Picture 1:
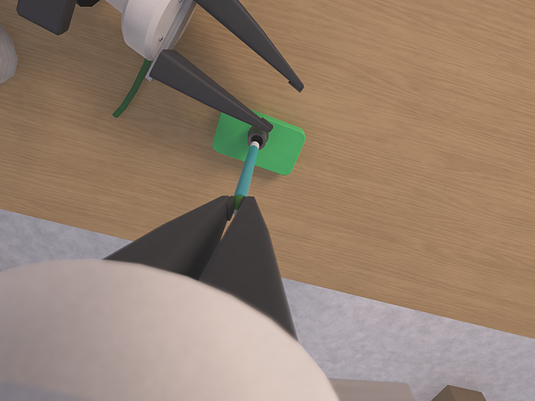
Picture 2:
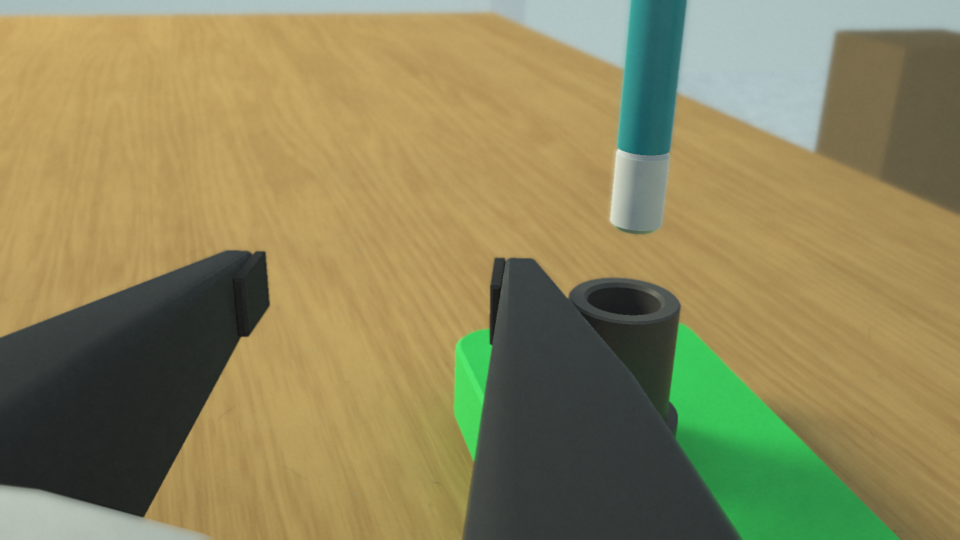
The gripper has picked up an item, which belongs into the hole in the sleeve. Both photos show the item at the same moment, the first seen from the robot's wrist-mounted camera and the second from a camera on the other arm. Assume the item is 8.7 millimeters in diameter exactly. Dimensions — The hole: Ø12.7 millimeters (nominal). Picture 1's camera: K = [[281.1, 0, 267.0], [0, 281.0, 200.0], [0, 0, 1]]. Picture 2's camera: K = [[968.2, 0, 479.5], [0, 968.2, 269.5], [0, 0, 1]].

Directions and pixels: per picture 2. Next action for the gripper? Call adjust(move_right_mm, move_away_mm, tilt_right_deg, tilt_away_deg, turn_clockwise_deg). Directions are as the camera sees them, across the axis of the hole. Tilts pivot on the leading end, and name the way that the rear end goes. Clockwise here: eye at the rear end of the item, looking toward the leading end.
adjust(-0.6, 0.4, 0, 0, 0)
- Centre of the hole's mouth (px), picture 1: (256, 141)
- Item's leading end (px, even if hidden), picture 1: (254, 145)
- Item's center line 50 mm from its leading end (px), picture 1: (249, 162)
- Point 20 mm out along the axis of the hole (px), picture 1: (254, 147)
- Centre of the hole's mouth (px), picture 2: (624, 298)
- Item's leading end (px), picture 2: (635, 227)
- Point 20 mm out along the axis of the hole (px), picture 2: (635, 188)
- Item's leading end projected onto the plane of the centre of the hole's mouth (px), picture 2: (628, 299)
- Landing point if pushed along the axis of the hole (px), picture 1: (255, 141)

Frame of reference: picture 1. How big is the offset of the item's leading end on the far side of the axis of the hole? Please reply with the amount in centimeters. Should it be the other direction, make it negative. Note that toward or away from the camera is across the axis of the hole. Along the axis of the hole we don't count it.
0.04
